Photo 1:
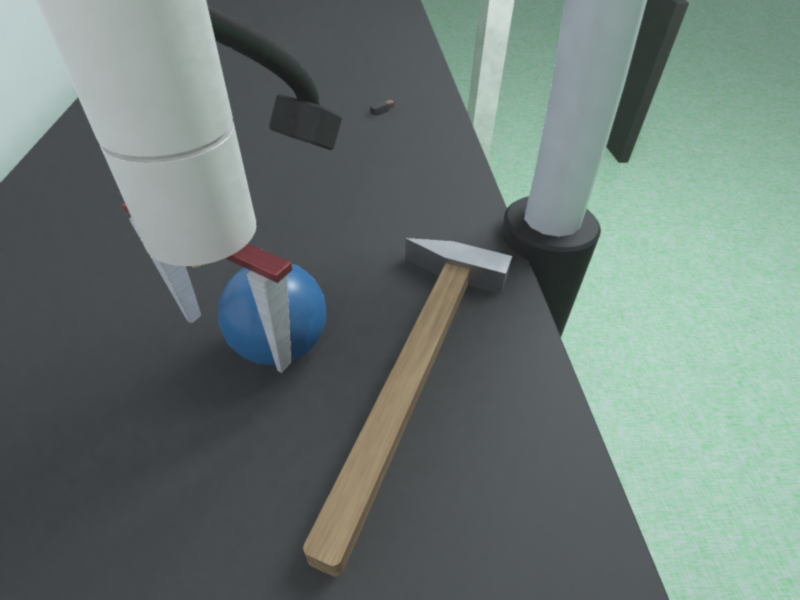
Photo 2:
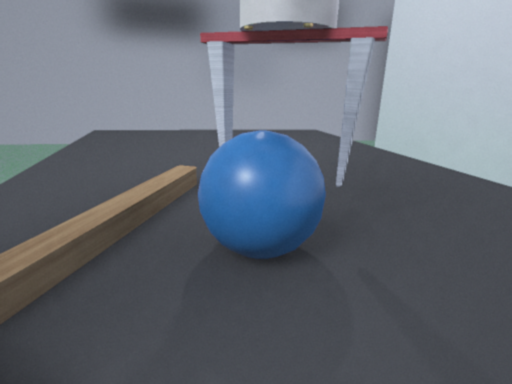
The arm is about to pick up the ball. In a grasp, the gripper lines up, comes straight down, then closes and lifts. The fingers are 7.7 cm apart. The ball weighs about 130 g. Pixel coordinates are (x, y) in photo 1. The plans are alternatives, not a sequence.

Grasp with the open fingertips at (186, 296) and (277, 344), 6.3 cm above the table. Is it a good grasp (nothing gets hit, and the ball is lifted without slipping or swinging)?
No

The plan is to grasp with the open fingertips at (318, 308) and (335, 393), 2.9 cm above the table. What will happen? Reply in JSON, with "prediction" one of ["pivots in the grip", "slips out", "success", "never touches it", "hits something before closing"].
{"prediction": "hits something before closing"}
